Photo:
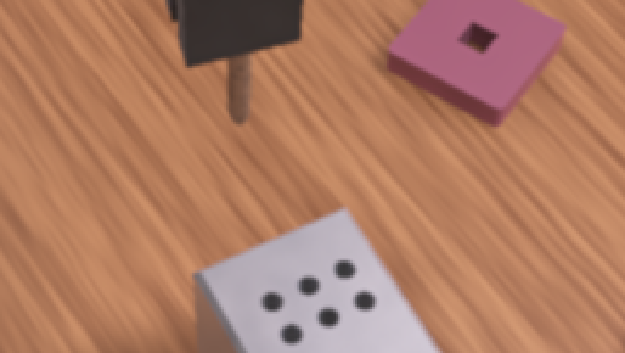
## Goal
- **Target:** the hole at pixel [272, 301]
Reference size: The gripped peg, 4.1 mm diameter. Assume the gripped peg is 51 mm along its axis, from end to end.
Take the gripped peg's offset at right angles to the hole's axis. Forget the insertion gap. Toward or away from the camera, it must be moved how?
Toward the camera
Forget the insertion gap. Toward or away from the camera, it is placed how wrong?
Too far away from the camera
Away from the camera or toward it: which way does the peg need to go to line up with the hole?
toward
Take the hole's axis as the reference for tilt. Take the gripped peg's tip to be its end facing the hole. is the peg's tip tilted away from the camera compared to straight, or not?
yes
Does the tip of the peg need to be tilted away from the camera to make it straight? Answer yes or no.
no
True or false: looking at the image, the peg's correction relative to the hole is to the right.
True
